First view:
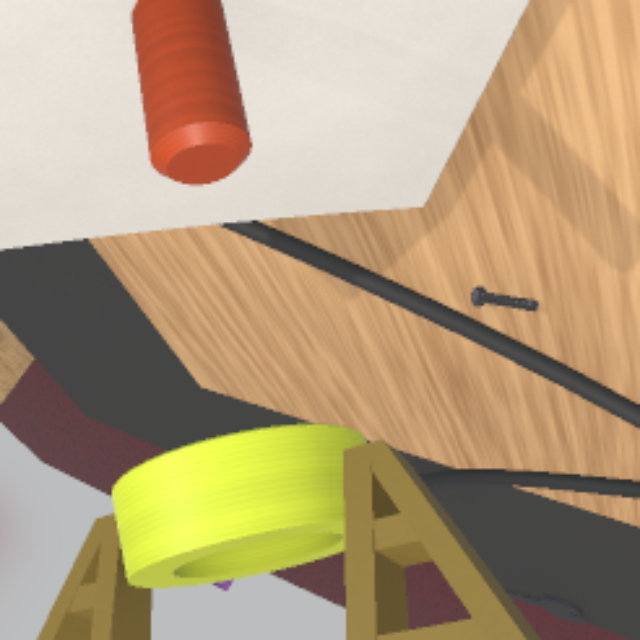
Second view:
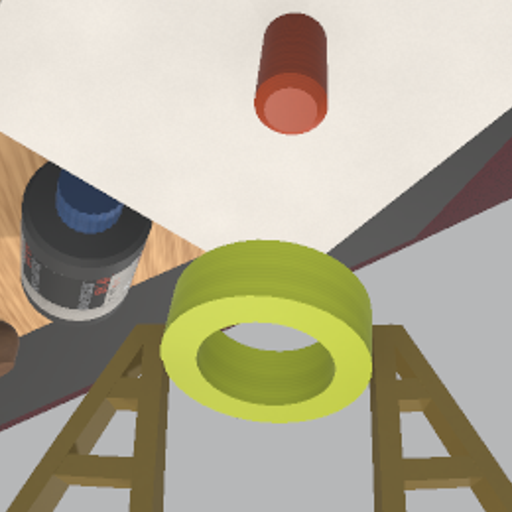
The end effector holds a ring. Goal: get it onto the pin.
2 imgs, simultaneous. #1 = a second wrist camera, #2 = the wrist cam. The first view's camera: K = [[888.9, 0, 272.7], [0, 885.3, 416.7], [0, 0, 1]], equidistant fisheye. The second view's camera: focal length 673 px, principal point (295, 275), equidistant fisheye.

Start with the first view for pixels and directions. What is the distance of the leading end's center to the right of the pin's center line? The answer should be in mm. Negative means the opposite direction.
-1.9

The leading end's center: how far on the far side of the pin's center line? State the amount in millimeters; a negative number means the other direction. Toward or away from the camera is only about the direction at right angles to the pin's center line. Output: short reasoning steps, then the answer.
The first view: leading end at (239, 469), pin at (203, 165)
The second view: leading end at (272, 311), pin at (290, 110)
Let g be the gap along the axis, d the offset away from the first view's camera, and s the offset to the right in the first view
s ≈ -1.9 mm
In the first view it looks 32.5 mm out along the axis: 0.83 g + 0.55 d + 0.01 s = 32.5
In the second view it looks 28.0 mm out along the axis: 0.54 g - 0.73 d - 0.41 s = 28.0
Solving: g = 42.9 mm, d = -5.6 mm
So: -5.6

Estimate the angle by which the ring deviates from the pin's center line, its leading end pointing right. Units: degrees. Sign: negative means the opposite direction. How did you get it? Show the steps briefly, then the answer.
Leading end at (239, 469)
10 mm back along its center line: (258, 558)
If it were straight, that would be at (255, 559)
The difference has a component of 3.9 px right
At about 9.47 px/mm, that's 3.9 / 9.47 = 0.4 mm
Its rear end leans asin(0.4 / 10) = 2° that way, so its leading end points left
So: -2

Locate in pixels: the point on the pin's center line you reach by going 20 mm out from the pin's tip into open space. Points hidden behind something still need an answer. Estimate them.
(226, 298)

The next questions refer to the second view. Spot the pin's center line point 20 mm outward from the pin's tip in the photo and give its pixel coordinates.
(286, 178)

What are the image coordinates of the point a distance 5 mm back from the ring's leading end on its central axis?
(268, 338)

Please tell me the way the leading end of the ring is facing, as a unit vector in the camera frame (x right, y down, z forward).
[0.07, -0.72, 0.69]

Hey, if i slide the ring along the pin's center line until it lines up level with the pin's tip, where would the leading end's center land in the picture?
(284, 135)

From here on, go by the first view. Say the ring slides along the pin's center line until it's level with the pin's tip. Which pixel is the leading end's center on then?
(184, 144)

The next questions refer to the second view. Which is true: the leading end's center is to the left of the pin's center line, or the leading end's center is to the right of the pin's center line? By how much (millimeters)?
Left, 0.9 mm

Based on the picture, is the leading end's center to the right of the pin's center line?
No
